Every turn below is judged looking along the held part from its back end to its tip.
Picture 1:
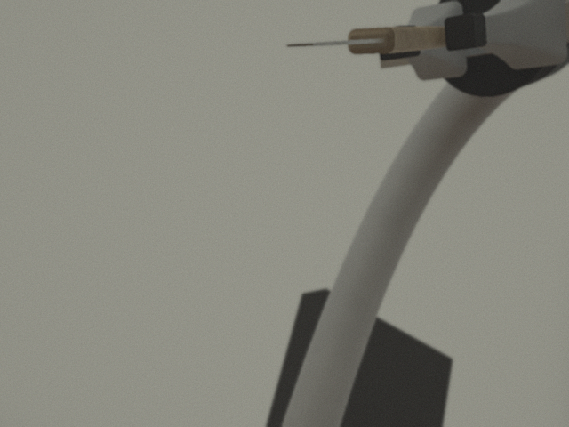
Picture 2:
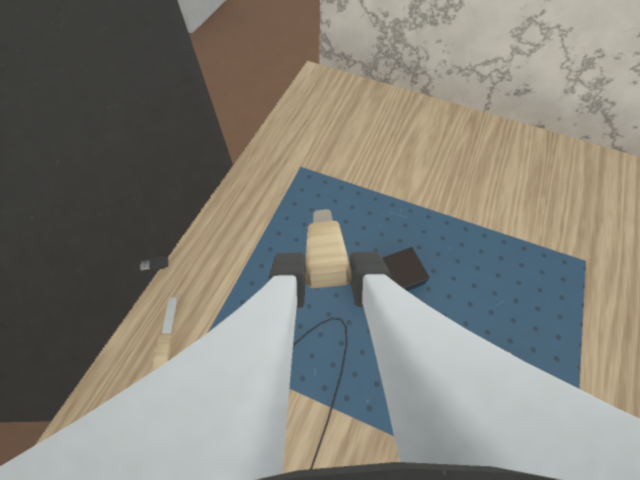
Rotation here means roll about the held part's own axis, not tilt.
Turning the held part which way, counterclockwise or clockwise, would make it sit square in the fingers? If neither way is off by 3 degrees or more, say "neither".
Clockwise

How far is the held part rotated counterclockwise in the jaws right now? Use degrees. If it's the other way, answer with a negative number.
6
